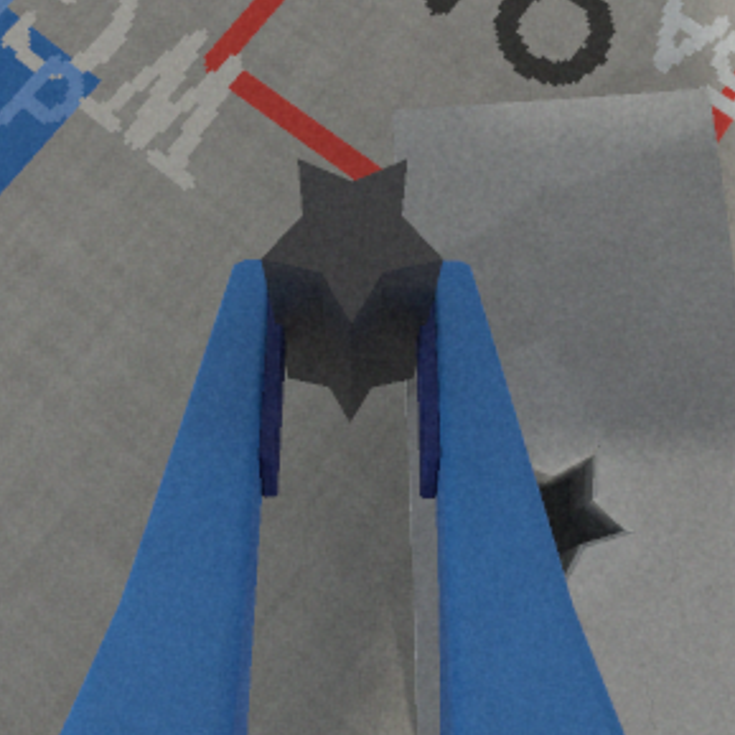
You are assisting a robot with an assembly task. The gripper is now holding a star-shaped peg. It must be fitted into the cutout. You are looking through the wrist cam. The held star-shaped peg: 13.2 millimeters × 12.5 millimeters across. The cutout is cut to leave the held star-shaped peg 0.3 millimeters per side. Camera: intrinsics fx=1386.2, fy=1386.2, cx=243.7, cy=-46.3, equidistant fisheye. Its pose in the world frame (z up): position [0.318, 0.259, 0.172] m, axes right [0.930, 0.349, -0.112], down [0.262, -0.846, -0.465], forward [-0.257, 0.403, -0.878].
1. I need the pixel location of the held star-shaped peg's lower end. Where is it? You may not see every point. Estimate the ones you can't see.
[350, 359]
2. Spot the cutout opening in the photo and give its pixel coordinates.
[556, 514]
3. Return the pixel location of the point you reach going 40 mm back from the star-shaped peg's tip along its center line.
[351, 261]
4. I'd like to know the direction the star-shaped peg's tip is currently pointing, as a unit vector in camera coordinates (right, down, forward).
[0.07, 0.47, 0.88]
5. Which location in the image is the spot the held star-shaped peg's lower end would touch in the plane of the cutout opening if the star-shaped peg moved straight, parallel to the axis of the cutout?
[351, 359]
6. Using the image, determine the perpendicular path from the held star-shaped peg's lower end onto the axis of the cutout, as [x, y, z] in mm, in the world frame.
[25.6, -9.2, 0.0]
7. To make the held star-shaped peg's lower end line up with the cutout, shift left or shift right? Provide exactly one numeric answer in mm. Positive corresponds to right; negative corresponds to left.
20.8
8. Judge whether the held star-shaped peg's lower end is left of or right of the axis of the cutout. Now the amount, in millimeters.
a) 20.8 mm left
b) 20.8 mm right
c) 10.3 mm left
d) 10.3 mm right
a
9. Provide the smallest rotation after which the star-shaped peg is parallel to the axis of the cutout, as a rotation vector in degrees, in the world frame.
[1, -2, 0]
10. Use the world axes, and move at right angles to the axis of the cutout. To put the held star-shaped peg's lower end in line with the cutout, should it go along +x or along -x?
+x
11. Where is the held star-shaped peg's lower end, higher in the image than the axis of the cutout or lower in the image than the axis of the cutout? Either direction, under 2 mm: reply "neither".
higher
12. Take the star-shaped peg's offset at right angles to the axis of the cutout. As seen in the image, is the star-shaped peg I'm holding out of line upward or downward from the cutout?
upward
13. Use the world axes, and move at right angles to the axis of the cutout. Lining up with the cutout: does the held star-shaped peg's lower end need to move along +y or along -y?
-y
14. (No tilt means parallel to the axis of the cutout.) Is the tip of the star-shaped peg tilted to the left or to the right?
The tip is tilted to the left.
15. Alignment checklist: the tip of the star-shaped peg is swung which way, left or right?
left
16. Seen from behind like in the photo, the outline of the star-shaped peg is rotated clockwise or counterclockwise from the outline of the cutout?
clockwise
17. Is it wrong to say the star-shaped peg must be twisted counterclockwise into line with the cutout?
No
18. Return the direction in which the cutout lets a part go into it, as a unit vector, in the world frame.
[0.00, 0.00, -1.00]
